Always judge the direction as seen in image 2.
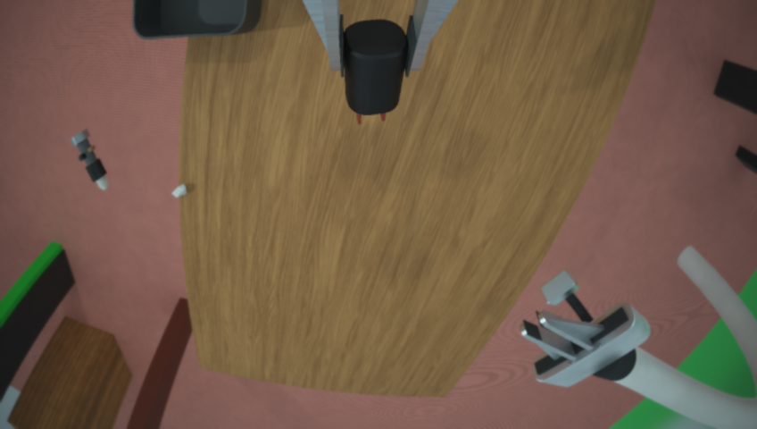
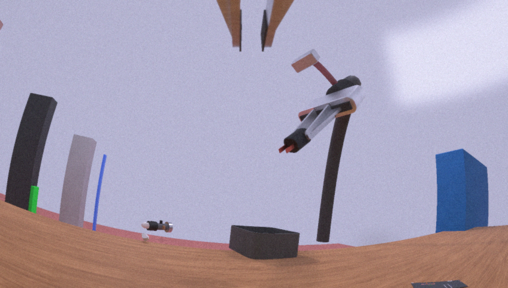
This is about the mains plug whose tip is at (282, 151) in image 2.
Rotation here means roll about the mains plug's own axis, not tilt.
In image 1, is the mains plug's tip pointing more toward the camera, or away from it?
away

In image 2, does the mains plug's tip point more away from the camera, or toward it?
toward

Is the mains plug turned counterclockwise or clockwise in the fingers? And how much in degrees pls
clockwise, 9 deg

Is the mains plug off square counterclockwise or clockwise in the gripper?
clockwise
